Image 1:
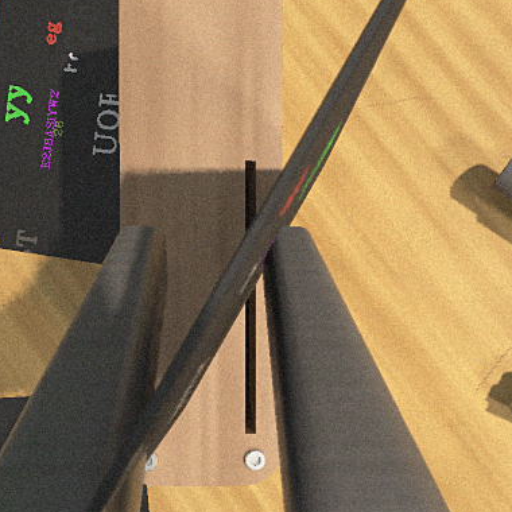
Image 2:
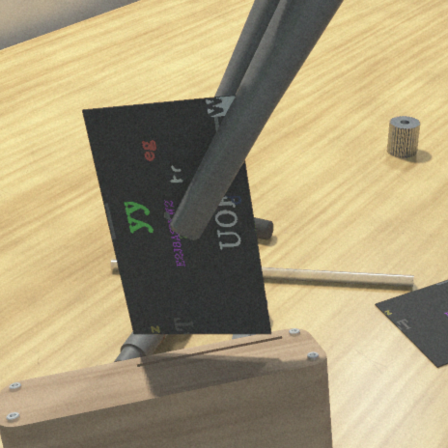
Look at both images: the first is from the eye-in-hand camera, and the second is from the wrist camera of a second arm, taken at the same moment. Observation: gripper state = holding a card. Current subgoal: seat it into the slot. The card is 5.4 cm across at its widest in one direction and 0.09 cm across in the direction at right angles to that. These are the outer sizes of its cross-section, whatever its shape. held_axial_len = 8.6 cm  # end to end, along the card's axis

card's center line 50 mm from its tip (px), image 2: (176, 206)
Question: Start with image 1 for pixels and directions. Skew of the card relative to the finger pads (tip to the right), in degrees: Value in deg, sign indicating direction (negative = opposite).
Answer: 2.3
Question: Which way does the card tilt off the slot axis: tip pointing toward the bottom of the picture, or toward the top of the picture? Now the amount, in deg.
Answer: down, 3.7°
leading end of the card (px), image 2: (200, 334)
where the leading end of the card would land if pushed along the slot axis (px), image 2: (203, 352)
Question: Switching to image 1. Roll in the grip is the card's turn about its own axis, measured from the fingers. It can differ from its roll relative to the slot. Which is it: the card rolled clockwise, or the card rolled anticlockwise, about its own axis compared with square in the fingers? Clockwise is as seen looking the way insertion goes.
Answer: clockwise
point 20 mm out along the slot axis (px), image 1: (255, 301)
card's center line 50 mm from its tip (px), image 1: (256, 262)
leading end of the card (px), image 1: (253, 283)
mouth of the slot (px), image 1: (250, 297)
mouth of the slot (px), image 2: (211, 351)
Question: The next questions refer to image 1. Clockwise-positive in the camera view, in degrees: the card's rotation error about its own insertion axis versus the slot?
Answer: 30.0°
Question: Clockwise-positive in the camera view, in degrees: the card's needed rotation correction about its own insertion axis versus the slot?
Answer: -30.0°
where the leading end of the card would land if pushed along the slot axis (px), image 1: (252, 282)
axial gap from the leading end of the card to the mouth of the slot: 8 mm
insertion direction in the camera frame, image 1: [-0.03, -0.02, 1.00]
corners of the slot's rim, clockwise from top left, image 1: (244, 161), (256, 161), (256, 433), (245, 433)
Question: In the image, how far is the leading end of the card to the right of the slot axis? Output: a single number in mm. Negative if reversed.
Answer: 0
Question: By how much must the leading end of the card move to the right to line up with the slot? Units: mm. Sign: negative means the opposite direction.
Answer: 0
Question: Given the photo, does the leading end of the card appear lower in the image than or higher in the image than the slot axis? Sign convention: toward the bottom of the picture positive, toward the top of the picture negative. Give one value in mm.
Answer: -3
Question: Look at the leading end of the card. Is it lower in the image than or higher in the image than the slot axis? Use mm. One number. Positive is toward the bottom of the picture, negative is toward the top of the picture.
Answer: -3
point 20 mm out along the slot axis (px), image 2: (205, 301)
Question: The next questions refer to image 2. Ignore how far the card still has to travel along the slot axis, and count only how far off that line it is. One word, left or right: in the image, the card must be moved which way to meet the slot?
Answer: right
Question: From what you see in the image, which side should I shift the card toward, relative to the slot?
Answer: The right
